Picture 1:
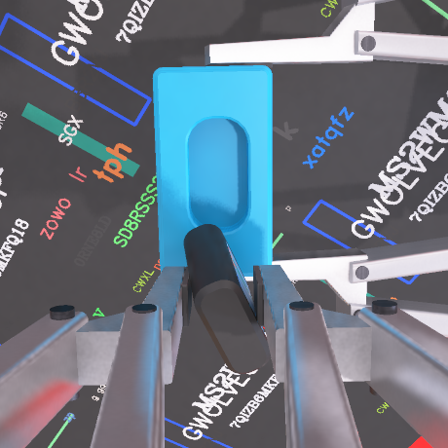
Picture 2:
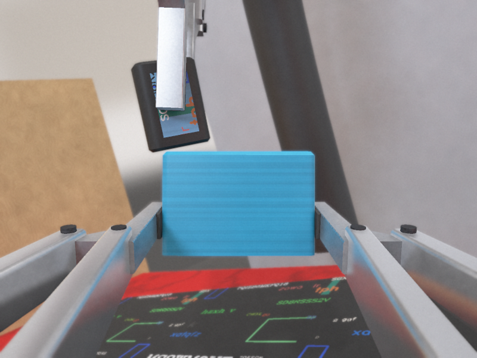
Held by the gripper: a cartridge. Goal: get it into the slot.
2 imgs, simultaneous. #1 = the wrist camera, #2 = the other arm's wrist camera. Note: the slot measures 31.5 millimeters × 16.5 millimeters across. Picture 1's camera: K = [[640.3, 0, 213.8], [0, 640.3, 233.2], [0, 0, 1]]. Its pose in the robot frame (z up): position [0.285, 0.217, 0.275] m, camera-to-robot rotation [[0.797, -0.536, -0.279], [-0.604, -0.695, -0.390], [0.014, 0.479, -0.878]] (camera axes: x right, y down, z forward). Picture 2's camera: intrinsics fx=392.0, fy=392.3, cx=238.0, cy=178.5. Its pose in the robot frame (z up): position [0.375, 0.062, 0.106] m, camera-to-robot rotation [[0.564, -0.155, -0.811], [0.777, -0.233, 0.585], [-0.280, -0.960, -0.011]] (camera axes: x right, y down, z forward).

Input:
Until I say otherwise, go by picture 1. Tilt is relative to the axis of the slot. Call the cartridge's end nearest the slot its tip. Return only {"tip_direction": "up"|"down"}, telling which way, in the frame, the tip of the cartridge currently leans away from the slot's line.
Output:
{"tip_direction": "up"}

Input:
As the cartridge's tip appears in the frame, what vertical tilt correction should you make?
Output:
Tip tilted down

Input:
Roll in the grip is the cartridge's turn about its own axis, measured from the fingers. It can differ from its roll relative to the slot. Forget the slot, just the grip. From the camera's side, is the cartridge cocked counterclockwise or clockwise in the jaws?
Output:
counterclockwise

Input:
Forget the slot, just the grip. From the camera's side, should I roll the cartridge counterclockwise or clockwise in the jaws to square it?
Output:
clockwise

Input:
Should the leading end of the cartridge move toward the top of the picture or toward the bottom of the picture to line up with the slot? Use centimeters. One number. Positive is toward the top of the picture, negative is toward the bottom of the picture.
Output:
2.4

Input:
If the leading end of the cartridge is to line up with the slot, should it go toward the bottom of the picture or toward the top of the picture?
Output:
up

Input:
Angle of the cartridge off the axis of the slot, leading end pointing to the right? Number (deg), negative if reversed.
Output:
-7

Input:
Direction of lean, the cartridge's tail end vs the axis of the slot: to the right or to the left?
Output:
right

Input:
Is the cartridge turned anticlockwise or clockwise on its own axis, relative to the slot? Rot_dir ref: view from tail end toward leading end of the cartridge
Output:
anticlockwise

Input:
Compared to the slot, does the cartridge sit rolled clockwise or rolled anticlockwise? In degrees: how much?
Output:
anticlockwise, 24°
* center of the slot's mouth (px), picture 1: [218, 176]
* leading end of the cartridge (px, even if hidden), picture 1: [216, 263]
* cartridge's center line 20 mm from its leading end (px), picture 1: [225, 299]
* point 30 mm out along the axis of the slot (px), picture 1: [218, 193]
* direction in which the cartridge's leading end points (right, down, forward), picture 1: [-0.12, -0.39, 0.91]
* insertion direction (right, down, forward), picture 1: [0.01, -0.21, 0.98]
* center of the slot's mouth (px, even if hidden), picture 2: [237, 153]
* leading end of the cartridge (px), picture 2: [180, 147]
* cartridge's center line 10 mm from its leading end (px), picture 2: [175, 123]
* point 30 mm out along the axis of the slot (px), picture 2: [238, 81]
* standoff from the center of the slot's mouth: 0.3 cm
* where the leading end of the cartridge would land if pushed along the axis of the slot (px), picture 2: [180, 153]
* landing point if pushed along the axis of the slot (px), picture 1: [216, 261]

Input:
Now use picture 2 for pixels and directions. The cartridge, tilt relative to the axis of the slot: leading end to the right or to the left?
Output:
right
